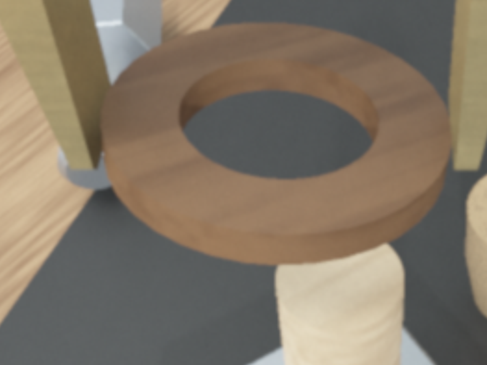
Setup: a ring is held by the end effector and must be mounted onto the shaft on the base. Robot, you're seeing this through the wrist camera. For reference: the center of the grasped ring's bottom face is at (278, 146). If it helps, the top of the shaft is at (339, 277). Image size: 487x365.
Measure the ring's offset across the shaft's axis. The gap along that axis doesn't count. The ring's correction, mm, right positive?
6.5 mm
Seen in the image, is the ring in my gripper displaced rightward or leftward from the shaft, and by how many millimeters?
Leftward, 6.5 mm
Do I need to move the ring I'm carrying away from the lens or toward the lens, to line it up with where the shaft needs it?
I need to move it toward the lens.
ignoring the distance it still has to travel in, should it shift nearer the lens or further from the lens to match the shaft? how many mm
nearer the lens, 10.1 mm
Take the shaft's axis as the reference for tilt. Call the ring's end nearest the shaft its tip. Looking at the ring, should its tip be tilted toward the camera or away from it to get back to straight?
away
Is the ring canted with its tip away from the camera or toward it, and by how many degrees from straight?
Tip toward the camera, 7°
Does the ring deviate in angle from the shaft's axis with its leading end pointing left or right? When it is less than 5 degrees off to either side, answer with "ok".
left
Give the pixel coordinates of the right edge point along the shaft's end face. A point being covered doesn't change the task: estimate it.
(403, 273)
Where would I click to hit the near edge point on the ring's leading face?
(285, 267)
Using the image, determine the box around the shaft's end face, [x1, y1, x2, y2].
[276, 228, 403, 330]
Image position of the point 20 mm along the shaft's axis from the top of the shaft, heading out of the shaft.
(335, 167)
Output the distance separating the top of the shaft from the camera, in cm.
12.7 cm
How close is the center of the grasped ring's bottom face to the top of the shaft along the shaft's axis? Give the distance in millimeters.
13.8 mm
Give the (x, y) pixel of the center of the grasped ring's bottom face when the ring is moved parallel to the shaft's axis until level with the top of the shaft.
(285, 220)
